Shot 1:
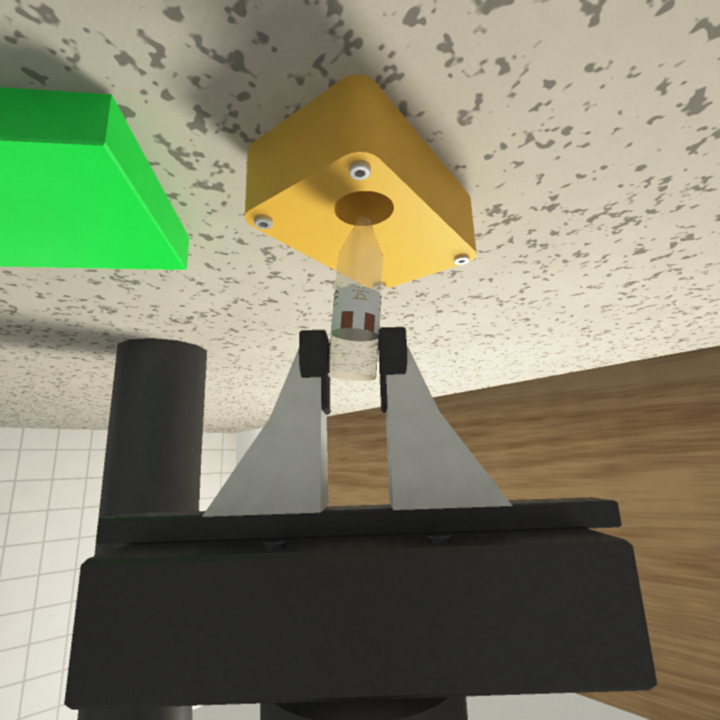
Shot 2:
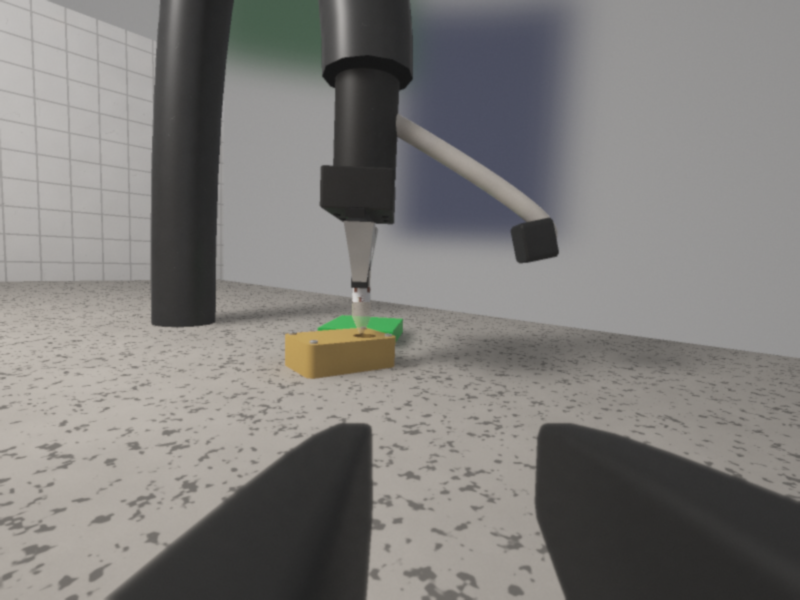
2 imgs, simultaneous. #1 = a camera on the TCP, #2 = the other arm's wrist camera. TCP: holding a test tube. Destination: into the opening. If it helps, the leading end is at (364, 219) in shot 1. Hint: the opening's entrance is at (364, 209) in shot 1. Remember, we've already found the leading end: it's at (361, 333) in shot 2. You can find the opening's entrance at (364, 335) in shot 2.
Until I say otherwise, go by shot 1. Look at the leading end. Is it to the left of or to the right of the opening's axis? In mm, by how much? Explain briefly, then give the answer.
Leading end at (364, 219), opening at (364, 209)
Gap along the axis ≈ 1.7 mm
Pushed straight in, it lands at (363, 214)
Its miss has a component of 0.5 px to the left
Scale that way ≈ 3.49 px/mm
Offset = 0.5 / 3.49 = 0.1 mm
So: left, 0.1 mm
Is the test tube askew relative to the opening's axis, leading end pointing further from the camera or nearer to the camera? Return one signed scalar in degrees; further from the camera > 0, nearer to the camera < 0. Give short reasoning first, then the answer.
If it were straight, the test tube would be seen about 58° from end-on
It's seen about 60° from end-on
Its rear end leans 60 - 58 = 2° further from the camera, so its leading end points nearer to the camera
So: -2
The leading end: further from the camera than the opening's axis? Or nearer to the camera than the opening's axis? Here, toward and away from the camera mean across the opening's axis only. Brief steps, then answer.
Shot 1: leading end at (364, 219), opening at (364, 209)
Shot 2: leading end at (361, 333), opening at (364, 335)
Let g be the gap along the axis, d the offset away from shot 1's camera, and s the offset to the right in shot 1
s ≈ -0.1 mm
In shot 1 it looks 2.8 mm out along the axis: 0.83 g + 0.55 d = 2.8
In shot 2 it looks -2.4 mm across the axis (right is positive): -1.0 d - 0.06 s = -2.4
Solving: g = 1.8 mm, d = 2.4 mm
So: further
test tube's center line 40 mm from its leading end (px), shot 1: (353, 354)
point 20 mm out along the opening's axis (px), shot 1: (366, 274)
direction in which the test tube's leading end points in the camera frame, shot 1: [0.07, -0.98, 0.21]
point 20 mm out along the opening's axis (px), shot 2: (365, 308)
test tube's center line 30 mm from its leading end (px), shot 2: (361, 292)
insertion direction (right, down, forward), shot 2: [-0.04, 0.99, 0.10]
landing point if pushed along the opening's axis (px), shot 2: (361, 335)
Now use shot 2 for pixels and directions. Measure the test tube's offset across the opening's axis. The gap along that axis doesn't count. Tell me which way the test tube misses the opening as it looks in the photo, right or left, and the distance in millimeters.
Left, 2.4 millimeters
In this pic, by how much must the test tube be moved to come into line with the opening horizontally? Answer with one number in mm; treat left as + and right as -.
-2.4 mm
